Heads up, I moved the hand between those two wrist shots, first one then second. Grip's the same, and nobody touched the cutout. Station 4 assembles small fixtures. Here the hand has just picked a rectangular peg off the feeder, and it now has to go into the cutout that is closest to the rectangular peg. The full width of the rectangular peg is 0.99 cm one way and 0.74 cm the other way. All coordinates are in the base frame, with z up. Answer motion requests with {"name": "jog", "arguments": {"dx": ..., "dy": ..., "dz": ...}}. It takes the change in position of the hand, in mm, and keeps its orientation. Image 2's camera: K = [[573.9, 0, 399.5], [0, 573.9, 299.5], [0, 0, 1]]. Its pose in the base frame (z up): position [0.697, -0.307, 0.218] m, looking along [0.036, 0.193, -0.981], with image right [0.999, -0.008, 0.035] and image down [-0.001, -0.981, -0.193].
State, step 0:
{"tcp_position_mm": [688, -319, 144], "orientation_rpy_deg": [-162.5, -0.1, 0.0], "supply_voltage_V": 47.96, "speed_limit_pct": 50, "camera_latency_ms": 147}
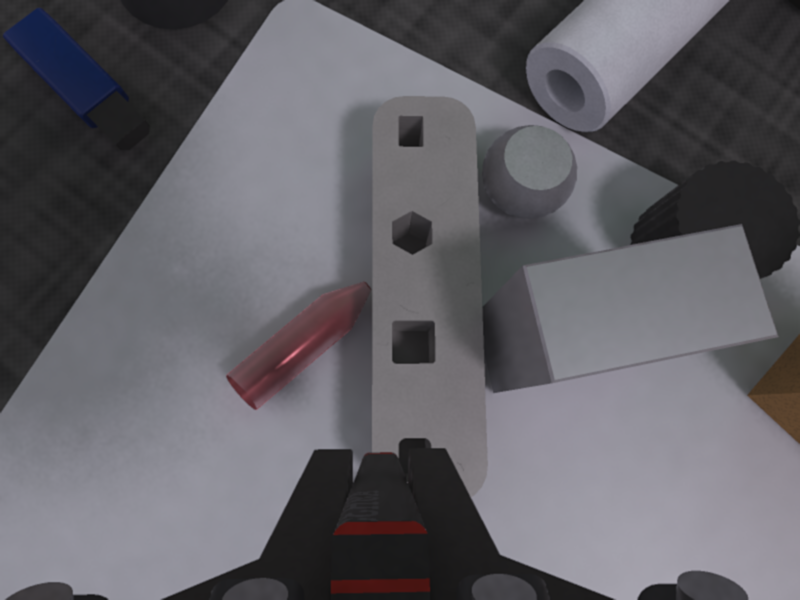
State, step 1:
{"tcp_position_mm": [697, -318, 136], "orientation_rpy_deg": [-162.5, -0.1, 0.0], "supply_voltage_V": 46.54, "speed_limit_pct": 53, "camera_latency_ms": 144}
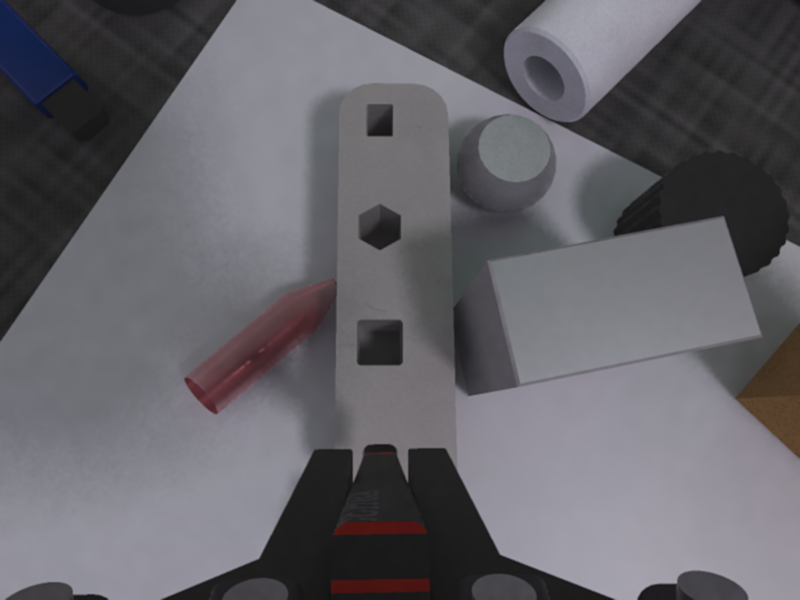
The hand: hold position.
{"name": "jog", "arguments": {"dx": 0, "dy": 0, "dz": 0}}
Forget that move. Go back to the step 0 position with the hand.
{"name": "jog", "arguments": {"dx": -9, "dy": -1, "dz": 8}}
